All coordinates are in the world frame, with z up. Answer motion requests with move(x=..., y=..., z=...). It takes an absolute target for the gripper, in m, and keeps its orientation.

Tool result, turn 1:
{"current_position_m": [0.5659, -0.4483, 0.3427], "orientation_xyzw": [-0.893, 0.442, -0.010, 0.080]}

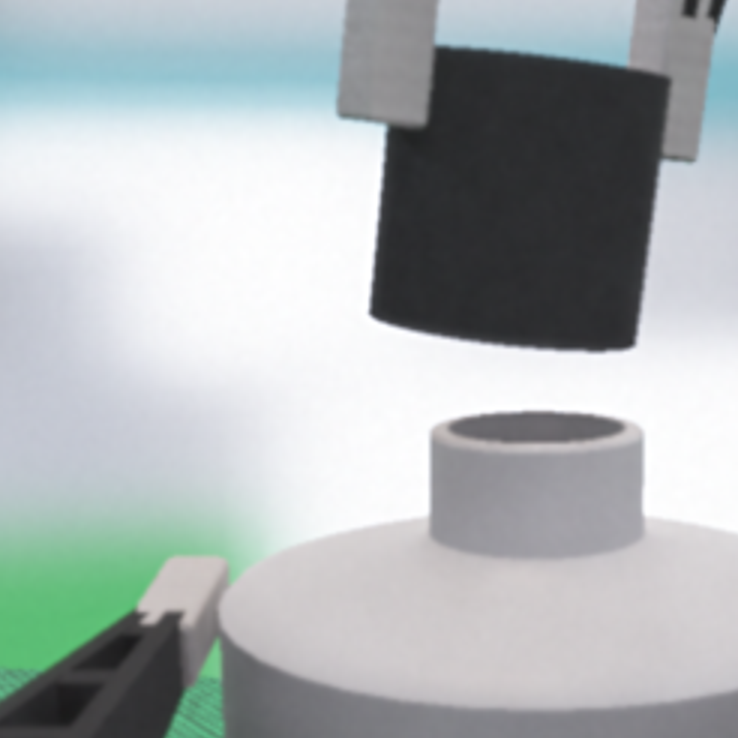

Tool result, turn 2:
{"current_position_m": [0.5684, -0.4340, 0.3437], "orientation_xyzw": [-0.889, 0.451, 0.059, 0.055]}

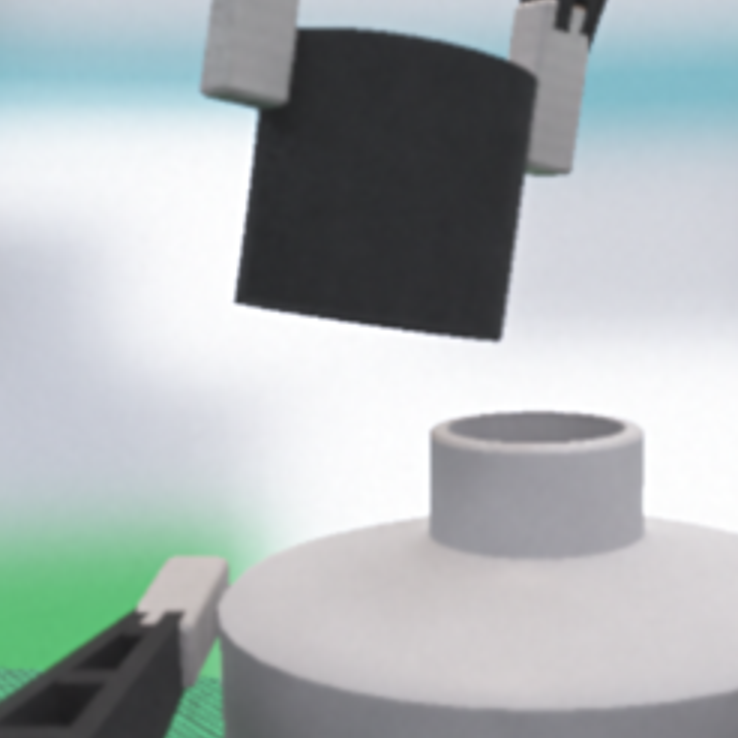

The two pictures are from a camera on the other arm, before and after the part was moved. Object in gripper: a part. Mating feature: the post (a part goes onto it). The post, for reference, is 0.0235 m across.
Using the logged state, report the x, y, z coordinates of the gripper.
[0.5684, -0.4340, 0.3437]

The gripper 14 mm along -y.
move(x=0.5684, y=-0.4480, z=0.3437)
